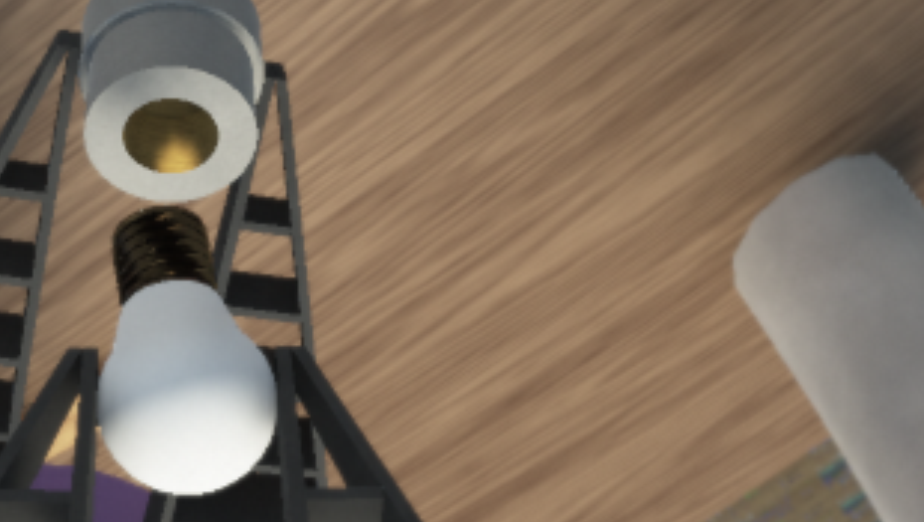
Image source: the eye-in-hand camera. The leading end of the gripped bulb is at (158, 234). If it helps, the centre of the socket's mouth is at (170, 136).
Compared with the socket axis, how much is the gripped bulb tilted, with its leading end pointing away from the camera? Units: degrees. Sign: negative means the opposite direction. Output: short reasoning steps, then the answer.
Leading end at (158, 234)
30 mm back along its center line: (193, 442)
If it were straight, that would be at (156, 424)
The difference has a component of 20.7 px away from the camera
At about 5.86 px/mm, that's 20.7 / 5.86 = 3.5 mm
Its back end leans asin(3.5 / 30) = 7° that way, so its leading end points toward the camera
Final answer: -7

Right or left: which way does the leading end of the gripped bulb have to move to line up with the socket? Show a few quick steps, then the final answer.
Leading end at (158, 234), socket at (170, 136)
Gap along the axis ≈ 20.8 mm
Pushed straight in, it lands at (160, 128)
Its miss has a component of 10.6 px left
Scale that way ≈ 7.53 px/mm
Offset = 10.6 / 7.53 = 1.4 mm
Final answer: right

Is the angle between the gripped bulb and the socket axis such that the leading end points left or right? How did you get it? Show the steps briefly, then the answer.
Leading end at (158, 234)
30 mm back along its center line: (193, 442)
If it were straight, that would be at (156, 424)
The difference has a component of 37.0 px right
At about 9.28 px/mm, that's 37.0 / 9.28 = 4.0 mm
Its back end leans asin(4.0 / 30) = 8° that way, so its leading end points left
Final answer: left
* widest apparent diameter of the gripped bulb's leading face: 94 px
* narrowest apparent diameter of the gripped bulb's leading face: 60 px
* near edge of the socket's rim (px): (171, 98)
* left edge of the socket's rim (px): (122, 136)
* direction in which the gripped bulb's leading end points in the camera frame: [-0.15, -0.70, 0.70]
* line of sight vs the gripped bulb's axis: 50°
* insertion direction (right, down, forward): [-0.03, -0.61, 0.79]
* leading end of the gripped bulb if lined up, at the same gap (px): (170, 243)
